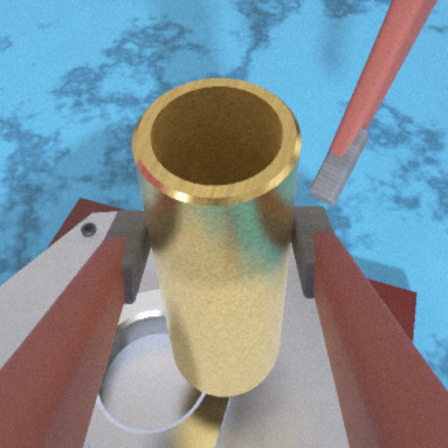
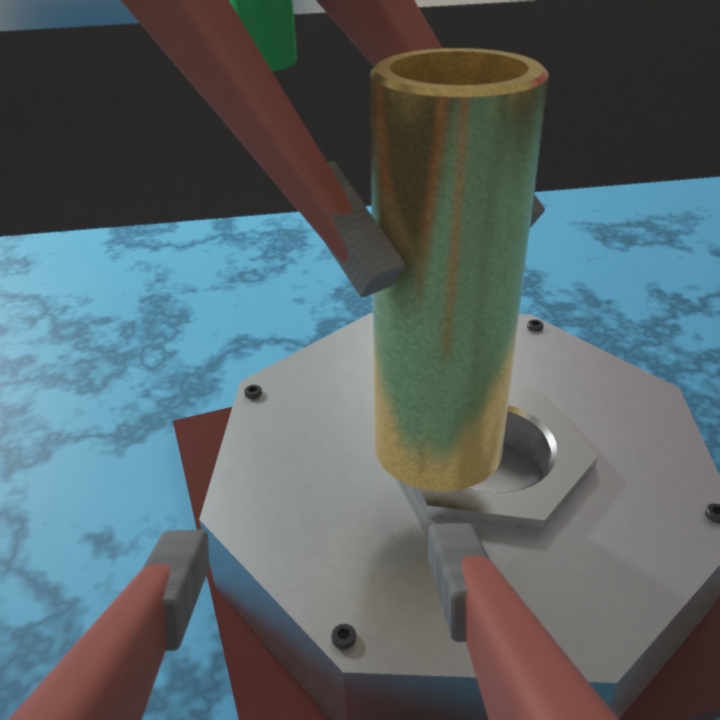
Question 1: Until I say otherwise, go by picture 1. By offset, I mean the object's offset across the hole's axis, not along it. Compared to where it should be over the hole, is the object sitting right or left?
right

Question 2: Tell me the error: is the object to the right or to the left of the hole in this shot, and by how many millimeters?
To the right, 24.3 millimeters

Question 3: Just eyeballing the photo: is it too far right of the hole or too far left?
It's too far right.

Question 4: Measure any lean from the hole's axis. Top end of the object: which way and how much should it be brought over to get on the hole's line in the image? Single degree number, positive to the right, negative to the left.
2°

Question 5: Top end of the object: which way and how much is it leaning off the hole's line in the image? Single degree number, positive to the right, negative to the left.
-2°

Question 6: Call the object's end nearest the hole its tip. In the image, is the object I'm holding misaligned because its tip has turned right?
Yes
